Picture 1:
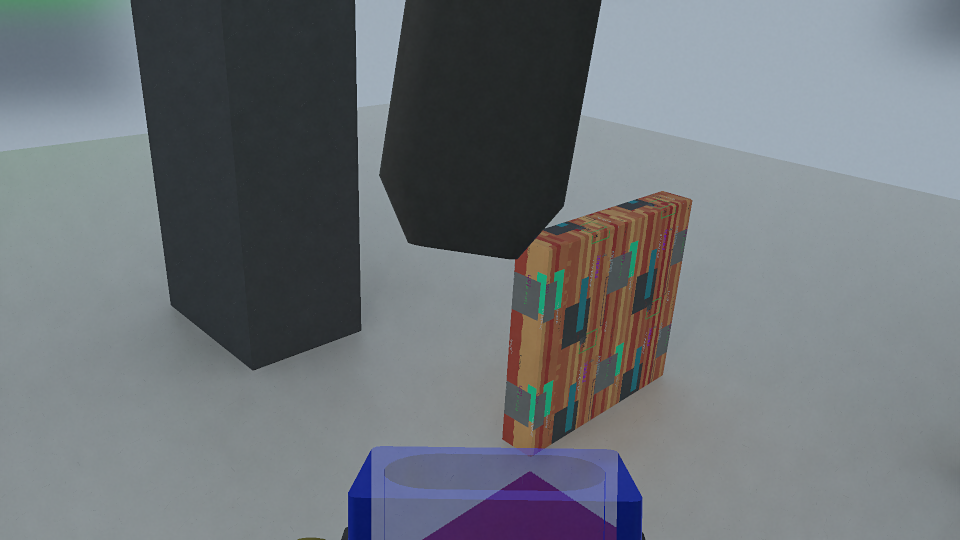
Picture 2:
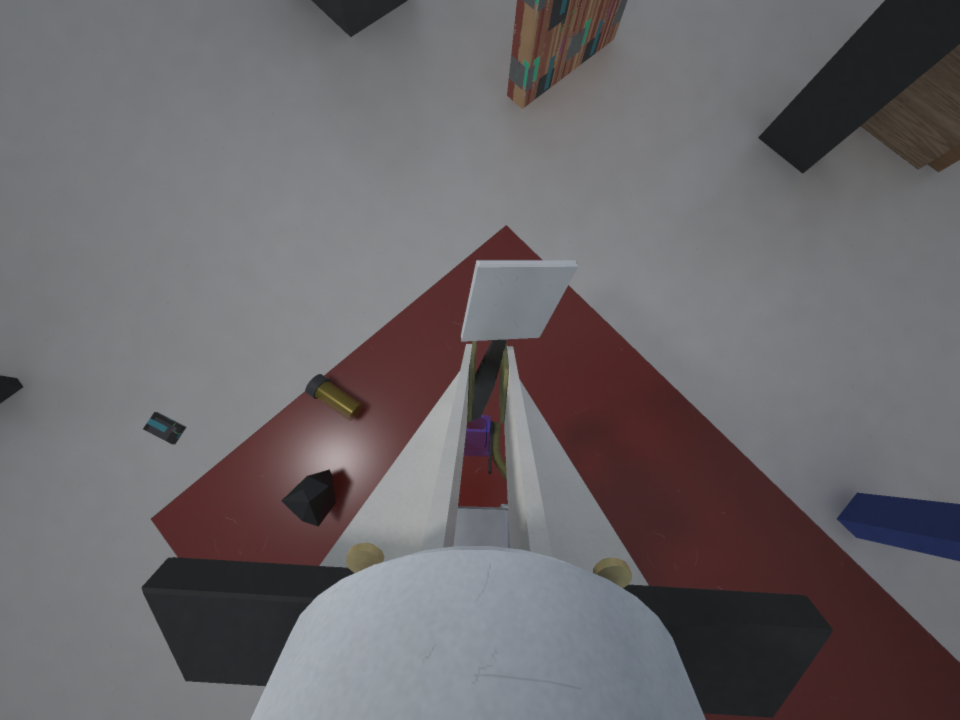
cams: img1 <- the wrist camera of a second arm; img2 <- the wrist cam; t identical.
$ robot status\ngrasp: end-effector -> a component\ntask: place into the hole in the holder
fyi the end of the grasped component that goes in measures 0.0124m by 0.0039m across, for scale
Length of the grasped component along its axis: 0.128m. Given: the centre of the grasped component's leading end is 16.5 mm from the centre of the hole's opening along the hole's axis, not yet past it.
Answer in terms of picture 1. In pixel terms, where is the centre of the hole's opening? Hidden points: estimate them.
[494, 471]
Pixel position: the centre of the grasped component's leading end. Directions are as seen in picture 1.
[463, 250]
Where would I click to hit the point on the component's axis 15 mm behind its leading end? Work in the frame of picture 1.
[501, 20]
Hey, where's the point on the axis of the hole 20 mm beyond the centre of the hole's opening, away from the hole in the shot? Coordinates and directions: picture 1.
[497, 200]
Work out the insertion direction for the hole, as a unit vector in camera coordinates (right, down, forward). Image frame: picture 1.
[-0.01, 1.00, 0.06]
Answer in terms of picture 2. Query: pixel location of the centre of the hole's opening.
[474, 423]
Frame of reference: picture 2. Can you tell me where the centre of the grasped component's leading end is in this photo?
[469, 418]
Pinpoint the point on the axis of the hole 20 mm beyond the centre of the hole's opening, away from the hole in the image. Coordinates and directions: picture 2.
[473, 409]
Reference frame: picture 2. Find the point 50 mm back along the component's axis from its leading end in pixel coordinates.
[483, 381]
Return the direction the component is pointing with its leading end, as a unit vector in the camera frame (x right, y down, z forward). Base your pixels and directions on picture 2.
[-0.16, 0.47, 0.87]
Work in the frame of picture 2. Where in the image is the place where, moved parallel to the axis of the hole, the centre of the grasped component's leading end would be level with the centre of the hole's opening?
[470, 429]
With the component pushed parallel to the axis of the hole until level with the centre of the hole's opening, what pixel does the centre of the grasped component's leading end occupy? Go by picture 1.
[461, 493]
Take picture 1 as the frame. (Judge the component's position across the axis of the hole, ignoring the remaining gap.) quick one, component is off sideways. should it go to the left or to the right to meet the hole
to the right
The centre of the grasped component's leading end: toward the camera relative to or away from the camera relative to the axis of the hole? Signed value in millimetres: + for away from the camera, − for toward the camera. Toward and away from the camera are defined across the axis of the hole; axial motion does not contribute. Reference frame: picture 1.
-4.6
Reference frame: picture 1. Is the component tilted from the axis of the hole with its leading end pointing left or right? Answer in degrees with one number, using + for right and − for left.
-9
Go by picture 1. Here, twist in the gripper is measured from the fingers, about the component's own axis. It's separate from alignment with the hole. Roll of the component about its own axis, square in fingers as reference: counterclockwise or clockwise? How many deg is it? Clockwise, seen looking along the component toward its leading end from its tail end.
Counterclockwise, 12 degrees
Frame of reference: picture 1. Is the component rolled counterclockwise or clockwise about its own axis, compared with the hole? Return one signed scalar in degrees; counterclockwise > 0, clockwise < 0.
12
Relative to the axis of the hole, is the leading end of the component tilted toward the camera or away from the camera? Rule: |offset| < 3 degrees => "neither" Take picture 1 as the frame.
Away
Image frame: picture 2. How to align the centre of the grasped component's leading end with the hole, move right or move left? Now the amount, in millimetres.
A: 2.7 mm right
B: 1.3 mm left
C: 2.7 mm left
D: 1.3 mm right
A
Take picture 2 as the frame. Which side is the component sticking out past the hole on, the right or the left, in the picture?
left
